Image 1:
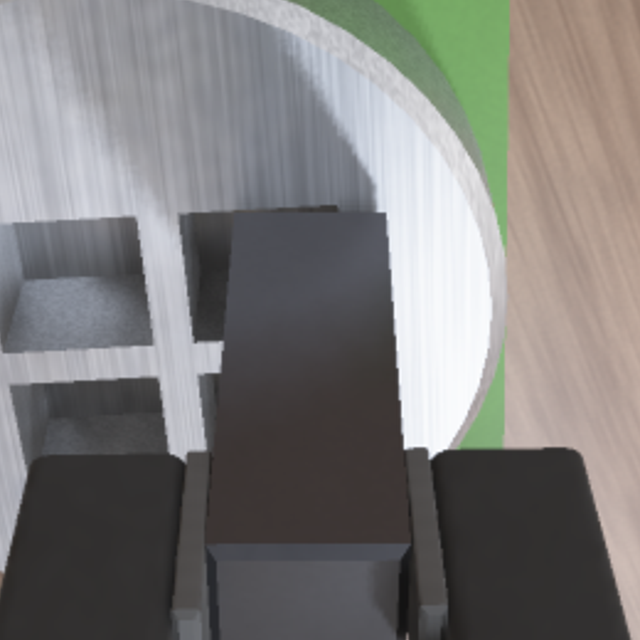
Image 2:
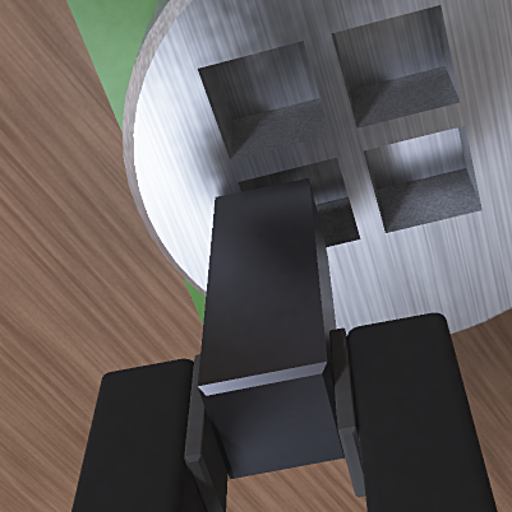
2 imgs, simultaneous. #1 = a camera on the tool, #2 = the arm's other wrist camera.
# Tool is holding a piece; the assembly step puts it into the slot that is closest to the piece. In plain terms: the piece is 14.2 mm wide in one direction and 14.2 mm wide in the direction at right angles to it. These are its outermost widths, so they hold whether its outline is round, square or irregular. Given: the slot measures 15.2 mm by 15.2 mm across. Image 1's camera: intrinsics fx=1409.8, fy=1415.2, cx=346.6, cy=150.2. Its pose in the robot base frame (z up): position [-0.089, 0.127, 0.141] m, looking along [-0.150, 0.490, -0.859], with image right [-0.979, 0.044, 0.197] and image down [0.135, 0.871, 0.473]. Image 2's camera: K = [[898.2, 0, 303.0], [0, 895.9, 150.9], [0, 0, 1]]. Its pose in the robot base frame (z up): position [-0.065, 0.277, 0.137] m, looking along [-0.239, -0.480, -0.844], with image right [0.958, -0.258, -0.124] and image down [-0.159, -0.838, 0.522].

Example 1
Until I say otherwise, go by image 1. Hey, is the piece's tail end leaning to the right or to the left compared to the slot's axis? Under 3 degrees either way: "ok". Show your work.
Leading end at (310, 268)
30 mm back along its center line: (309, 495)
If it were straight, that would be at (315, 485)
The difference has a component of 5.8 px to the left
At about 12.77 px/mm, that's 5.8 / 12.77 = 0.5 mm
Its tail end leans asin(0.5 / 30) = 1° that way, so its leading end points to the right
Answer: ok
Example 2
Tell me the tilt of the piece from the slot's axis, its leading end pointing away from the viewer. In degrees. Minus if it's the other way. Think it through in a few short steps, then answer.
If it were straight, the piece would be seen about 34° from end-on
It's seen about 36° from end-on
Its tail end leans 36 - 34 = 2° away from the viewer, so its leading end points toward the viewer
Answer: -2
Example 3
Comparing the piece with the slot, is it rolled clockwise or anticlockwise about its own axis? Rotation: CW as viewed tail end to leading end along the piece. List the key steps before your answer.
Across its leading end, its midline runs from (245, 268) to (376, 268)
Matched to the slot, that would run from (245, 271) to (376, 265)
So it's rolled about 3° clockwise
Answer: Clockwise
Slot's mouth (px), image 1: (263, 275)
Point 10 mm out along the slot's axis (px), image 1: (261, 338)
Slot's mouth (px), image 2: (300, 211)
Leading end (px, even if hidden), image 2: (272, 224)
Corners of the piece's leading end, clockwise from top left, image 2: (221, 197), (304, 180), (321, 250), (241, 266)
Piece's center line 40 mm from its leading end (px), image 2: (276, 412)
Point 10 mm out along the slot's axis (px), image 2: (302, 249)
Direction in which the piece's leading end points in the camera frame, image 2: [-0.04, -0.45, 0.89]
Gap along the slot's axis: 0.5 mm
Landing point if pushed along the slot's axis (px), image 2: (272, 222)
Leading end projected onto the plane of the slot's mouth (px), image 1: (310, 265)
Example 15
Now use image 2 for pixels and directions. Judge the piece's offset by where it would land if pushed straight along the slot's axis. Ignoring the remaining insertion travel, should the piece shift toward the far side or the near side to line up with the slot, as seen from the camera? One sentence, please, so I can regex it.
It should shift toward the near side.
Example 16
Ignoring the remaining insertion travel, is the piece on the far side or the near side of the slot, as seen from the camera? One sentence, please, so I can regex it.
It is on the far side.
